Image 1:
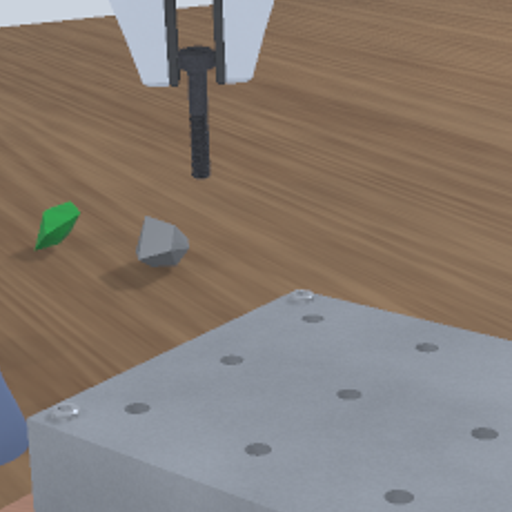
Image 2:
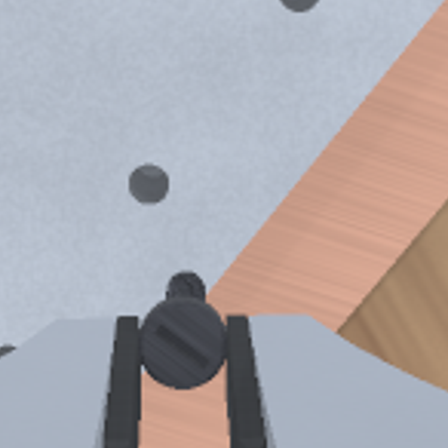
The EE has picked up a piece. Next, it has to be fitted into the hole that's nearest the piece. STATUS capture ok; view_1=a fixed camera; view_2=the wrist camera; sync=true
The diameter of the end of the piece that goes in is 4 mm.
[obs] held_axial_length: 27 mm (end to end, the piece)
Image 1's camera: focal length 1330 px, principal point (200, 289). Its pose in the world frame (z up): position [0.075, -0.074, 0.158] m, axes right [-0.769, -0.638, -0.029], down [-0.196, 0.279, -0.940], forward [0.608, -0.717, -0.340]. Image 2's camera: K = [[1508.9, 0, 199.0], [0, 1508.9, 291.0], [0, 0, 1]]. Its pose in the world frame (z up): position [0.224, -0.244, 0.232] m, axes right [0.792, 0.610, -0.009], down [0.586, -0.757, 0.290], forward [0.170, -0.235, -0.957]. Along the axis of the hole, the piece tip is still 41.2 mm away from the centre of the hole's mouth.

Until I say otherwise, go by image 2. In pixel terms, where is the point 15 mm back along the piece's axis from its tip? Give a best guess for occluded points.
(184, 318)
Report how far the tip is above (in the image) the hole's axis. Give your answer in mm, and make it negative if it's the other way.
-2
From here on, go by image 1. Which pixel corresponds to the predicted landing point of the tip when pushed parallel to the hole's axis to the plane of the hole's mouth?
(206, 357)
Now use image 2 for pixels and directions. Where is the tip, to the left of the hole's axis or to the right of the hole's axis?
Right
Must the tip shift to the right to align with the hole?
No
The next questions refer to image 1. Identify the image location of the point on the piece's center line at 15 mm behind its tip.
(198, 107)
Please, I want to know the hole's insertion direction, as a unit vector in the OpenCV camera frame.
[0.03, 0.94, 0.34]
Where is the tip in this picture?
(201, 176)
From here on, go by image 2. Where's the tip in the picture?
(186, 289)
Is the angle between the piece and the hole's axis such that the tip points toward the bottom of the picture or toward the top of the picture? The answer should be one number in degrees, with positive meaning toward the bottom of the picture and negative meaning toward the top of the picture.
+6
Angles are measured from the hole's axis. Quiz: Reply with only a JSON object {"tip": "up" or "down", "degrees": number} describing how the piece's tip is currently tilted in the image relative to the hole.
{"tip": "down", "degrees": 6}
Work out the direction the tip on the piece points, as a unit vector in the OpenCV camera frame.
[0.00, -0.18, 0.98]
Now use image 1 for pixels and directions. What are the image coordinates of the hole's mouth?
(231, 360)
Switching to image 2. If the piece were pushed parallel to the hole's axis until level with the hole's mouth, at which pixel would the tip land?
(191, 196)
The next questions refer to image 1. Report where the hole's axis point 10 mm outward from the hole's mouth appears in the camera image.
(230, 317)
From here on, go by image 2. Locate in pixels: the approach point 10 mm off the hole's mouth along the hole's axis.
(145, 202)
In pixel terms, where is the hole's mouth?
(148, 184)
